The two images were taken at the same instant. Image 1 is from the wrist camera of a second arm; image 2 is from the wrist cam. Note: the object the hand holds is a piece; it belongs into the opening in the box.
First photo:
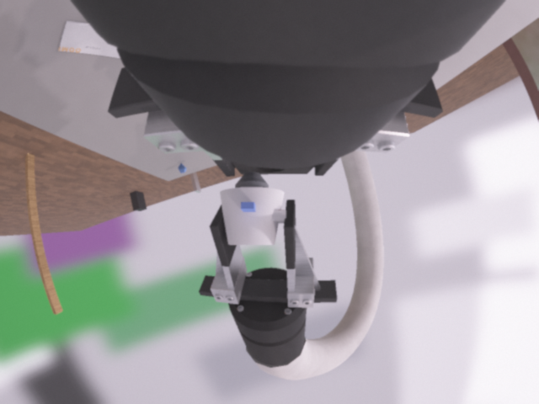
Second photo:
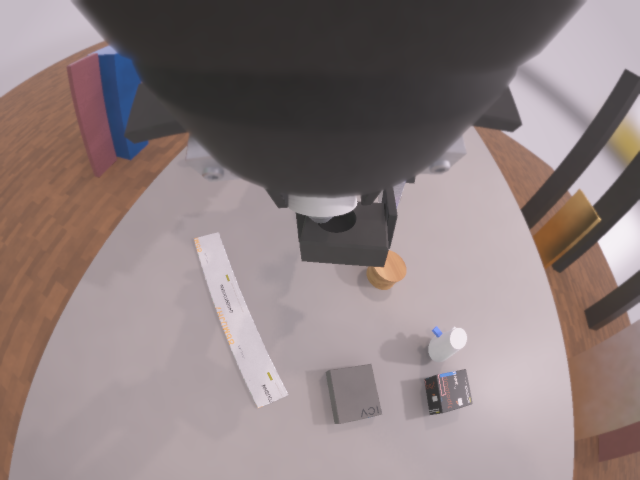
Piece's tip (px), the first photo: (252, 174)
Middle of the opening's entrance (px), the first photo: (265, 169)
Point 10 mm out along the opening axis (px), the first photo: (265, 186)
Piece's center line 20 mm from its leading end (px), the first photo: (251, 208)
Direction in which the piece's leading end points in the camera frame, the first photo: [-0.01, -0.98, 0.18]
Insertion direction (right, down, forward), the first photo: [-0.01, -1.00, 0.04]
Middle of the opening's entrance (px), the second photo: (336, 217)
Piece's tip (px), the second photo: (320, 217)
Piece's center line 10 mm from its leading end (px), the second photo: (320, 201)
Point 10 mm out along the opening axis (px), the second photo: (336, 203)
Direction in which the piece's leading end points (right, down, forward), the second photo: [0.01, 0.74, 0.67]
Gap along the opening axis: 2.3 mm
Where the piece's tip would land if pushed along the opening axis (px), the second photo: (321, 220)
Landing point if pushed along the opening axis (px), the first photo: (252, 170)
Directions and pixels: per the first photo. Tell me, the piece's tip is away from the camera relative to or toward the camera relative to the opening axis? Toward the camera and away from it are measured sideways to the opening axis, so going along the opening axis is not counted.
Away
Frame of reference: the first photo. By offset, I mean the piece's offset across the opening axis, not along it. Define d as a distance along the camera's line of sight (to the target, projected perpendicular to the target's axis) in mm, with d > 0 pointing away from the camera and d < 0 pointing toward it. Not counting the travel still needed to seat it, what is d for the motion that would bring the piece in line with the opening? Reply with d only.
-3.6
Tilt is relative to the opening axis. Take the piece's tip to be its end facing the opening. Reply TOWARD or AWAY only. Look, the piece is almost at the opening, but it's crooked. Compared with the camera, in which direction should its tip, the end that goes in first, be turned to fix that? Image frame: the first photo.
TOWARD
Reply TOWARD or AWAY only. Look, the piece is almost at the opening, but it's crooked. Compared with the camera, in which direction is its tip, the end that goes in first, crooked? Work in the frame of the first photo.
AWAY
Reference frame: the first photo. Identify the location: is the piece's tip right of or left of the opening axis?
Left
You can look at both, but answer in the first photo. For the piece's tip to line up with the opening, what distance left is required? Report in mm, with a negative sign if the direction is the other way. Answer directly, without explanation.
-7.6
